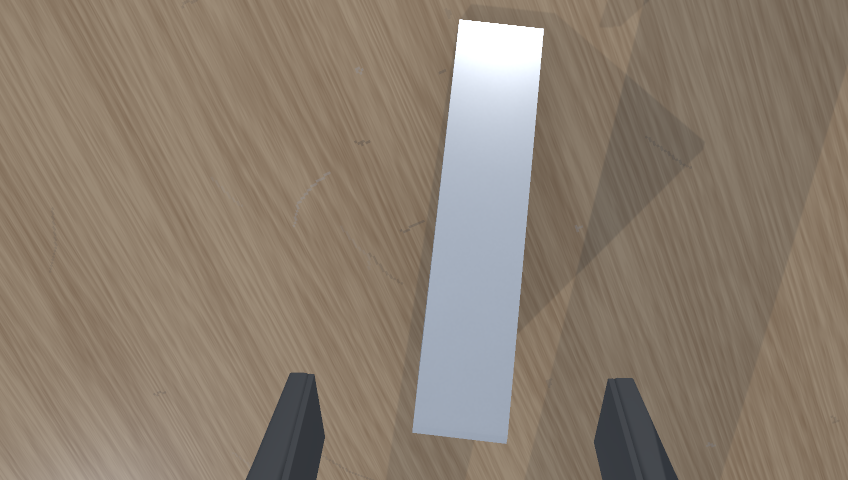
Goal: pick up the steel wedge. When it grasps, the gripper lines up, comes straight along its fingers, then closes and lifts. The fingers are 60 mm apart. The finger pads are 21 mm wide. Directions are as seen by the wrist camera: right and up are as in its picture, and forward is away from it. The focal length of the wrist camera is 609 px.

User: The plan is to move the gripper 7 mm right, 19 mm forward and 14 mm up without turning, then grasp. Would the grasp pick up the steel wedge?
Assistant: No.

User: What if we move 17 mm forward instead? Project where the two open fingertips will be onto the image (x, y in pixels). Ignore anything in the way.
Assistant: (332, 387) and (579, 391)
